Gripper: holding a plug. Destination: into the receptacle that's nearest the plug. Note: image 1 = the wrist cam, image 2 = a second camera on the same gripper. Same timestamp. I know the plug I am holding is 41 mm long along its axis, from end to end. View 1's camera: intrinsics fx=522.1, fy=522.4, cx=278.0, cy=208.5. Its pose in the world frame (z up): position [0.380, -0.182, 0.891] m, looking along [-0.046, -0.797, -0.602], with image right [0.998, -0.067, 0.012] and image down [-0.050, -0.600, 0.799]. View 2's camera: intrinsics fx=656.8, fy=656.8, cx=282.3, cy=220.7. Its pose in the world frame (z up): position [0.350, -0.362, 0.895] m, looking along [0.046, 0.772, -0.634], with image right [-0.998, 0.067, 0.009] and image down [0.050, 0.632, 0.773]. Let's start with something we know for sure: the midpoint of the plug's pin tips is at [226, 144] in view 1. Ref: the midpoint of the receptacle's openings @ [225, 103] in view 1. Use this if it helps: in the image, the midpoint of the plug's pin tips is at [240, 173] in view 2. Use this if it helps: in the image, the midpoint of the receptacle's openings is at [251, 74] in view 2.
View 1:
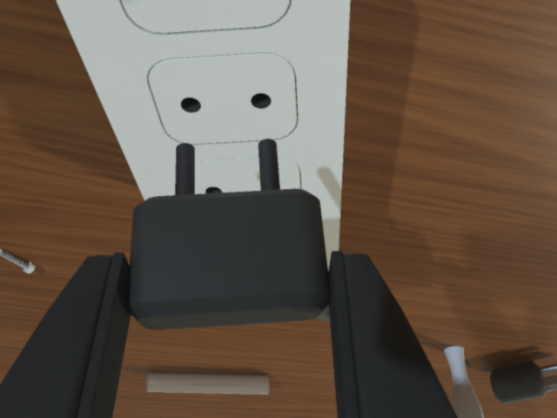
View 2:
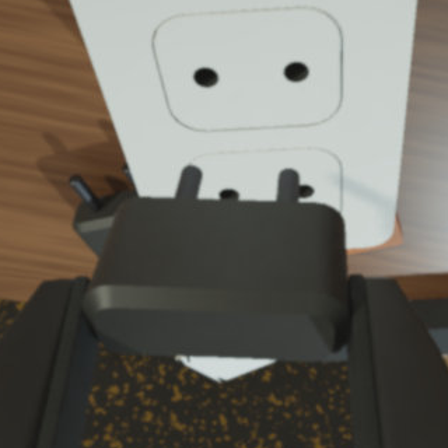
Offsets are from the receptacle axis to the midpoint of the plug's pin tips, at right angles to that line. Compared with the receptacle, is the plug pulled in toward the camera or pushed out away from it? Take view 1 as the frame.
Pulled in

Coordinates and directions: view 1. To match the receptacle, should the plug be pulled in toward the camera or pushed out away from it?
Pushed out

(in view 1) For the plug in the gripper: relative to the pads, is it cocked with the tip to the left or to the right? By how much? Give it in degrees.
Left, 3°

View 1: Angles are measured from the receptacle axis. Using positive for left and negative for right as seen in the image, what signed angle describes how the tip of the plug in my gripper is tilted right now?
5°

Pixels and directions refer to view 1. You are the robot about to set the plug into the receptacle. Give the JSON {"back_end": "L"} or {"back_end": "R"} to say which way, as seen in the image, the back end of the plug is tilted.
{"back_end": "R"}

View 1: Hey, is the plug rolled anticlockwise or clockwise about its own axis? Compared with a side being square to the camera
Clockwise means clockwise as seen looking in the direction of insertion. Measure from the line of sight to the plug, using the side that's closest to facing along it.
Anticlockwise

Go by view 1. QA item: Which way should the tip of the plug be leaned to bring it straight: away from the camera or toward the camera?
The tip should be leaned 10° away from the camera.

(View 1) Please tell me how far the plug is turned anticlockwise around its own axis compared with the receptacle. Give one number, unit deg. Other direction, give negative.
-4

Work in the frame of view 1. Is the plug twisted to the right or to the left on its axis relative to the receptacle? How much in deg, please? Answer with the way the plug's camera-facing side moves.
Right, 4°
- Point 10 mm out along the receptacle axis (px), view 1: [223, 129]
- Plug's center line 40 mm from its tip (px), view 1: [231, 313]
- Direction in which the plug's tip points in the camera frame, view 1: [-0.07, -0.90, 0.44]
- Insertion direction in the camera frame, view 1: [-0.01, -0.80, 0.60]
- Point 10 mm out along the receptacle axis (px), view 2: [249, 106]
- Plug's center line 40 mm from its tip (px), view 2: [215, 330]
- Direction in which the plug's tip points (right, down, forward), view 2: [0.05, -0.64, 0.77]
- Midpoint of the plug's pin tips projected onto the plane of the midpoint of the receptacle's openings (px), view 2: [243, 100]
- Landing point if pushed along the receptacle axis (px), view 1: [230, 82]
